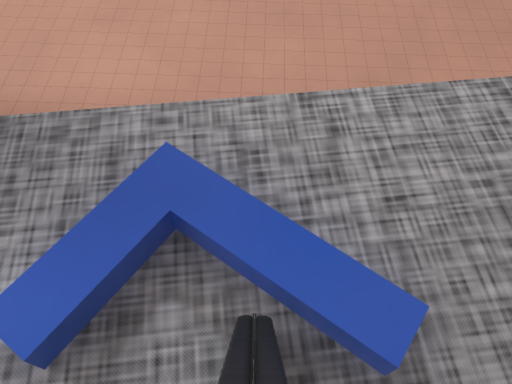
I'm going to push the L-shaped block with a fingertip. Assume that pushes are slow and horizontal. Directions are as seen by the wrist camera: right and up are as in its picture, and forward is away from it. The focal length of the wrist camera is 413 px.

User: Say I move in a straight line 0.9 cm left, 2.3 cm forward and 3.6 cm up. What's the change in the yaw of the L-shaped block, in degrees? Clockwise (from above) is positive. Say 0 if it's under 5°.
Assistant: -21
